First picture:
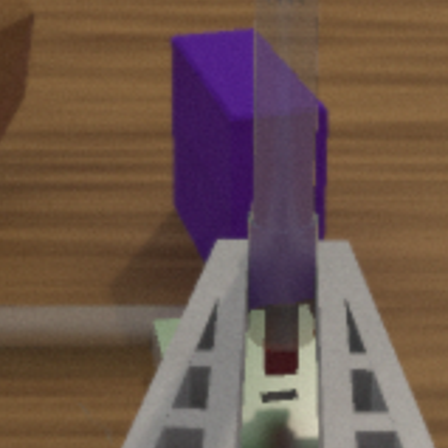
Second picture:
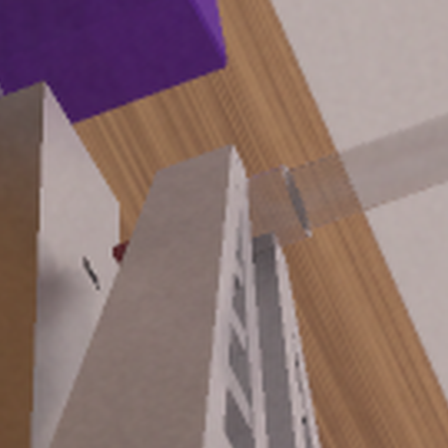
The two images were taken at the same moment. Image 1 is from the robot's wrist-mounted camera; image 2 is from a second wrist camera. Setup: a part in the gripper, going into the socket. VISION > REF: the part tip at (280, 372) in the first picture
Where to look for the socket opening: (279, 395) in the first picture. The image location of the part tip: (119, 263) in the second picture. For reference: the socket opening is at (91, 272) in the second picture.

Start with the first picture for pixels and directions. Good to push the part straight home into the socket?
No. Twist the part 5.4° counterclockwise, as seen from its back end. Then slide it straight in.
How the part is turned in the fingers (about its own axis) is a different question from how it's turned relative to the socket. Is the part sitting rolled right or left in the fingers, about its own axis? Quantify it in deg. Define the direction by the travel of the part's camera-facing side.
Can't tell exactly from this view: probably between 8.0° left and 27.0° right. A closer look or another angle would help.
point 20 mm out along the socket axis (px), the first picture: (282, 244)
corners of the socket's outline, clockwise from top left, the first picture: (260, 393), (295, 389), (298, 398), (263, 402)
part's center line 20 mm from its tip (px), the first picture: (283, 218)
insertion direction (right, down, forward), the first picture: [-0.01, 0.93, 0.36]
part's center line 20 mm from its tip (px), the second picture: (296, 200)
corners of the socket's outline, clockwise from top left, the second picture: (83, 254), (99, 280), (99, 291), (83, 265)
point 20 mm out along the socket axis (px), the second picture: (267, 210)
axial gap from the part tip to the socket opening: 0.3 cm
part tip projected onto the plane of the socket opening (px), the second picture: (91, 273)
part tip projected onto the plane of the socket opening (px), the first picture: (280, 396)
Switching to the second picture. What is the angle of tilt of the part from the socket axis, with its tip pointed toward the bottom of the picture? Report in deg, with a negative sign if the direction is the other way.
0.0
